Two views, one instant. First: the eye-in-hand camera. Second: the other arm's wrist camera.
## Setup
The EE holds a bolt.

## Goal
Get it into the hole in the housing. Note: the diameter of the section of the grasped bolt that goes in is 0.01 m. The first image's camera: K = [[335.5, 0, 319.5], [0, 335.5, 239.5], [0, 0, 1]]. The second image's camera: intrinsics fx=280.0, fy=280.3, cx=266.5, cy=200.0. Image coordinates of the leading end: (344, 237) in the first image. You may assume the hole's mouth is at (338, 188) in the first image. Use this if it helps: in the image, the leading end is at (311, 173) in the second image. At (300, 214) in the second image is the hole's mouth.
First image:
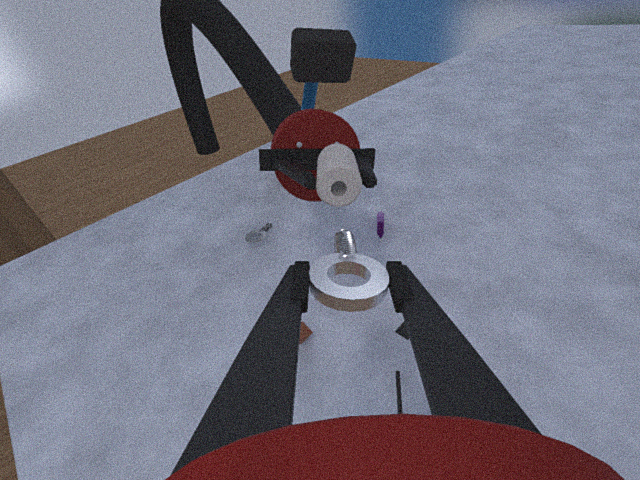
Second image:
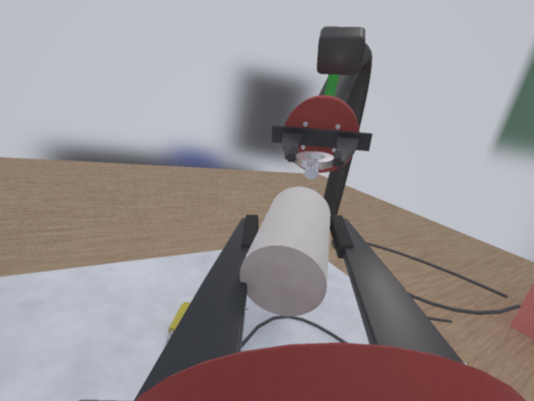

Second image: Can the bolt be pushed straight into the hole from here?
Yes. It's lined up and straight, so guide it straight in.
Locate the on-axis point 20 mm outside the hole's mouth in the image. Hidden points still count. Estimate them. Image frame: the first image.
(340, 200)
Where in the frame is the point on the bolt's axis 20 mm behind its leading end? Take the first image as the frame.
(346, 260)
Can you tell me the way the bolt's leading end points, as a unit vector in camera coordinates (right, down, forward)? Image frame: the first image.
[0.01, -0.49, 0.87]
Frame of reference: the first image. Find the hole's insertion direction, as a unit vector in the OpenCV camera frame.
[0.01, -0.49, 0.87]
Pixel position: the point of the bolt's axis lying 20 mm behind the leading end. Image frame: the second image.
(313, 164)
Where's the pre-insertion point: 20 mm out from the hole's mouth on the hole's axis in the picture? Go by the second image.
(304, 198)
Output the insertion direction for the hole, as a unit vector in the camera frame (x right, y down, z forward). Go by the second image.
[-0.22, 0.41, -0.89]
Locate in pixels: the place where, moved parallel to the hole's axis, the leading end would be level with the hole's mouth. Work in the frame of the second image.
(300, 214)
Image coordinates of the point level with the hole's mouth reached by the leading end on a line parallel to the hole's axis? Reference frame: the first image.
(338, 188)
